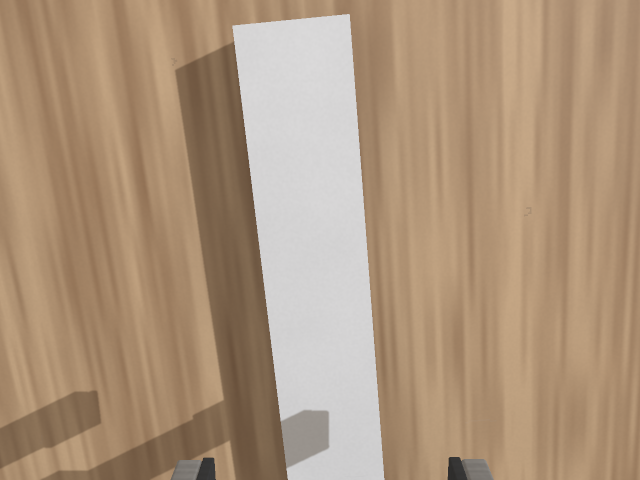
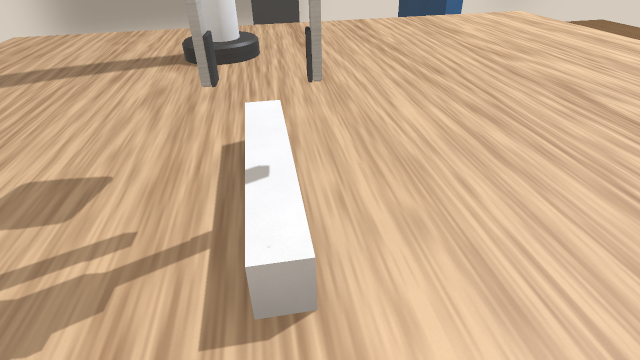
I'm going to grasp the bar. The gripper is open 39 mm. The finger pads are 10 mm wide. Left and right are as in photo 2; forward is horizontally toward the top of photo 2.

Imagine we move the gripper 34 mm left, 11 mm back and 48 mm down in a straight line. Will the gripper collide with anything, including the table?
Yes.
